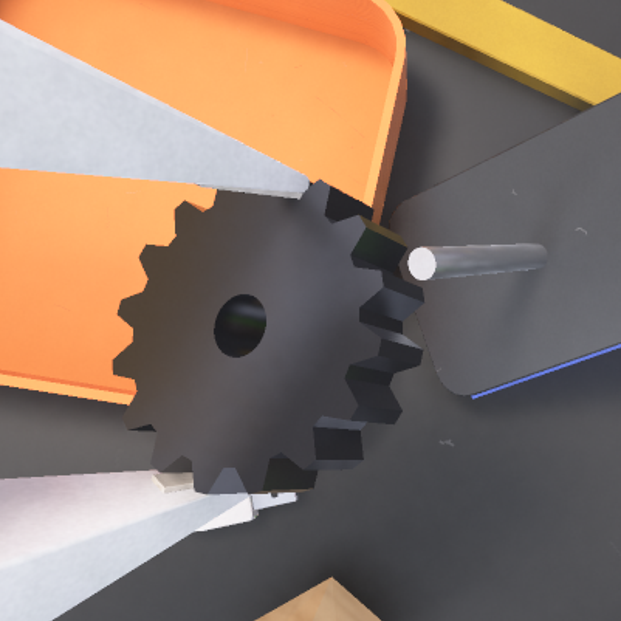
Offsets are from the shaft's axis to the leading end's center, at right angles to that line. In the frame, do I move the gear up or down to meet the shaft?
up
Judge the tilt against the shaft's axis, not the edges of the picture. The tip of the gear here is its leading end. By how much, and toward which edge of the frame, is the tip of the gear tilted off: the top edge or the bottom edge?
16° toward the bottom edge
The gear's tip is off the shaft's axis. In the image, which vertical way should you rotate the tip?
Up
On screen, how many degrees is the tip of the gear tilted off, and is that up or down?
16°, down
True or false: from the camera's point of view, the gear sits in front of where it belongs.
True
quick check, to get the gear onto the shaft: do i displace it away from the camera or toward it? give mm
away from the camera, 8.2 mm
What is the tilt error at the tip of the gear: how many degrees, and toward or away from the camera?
5° away from the camera
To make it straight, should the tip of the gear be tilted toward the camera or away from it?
The tip should be tilted 5° toward the camera.
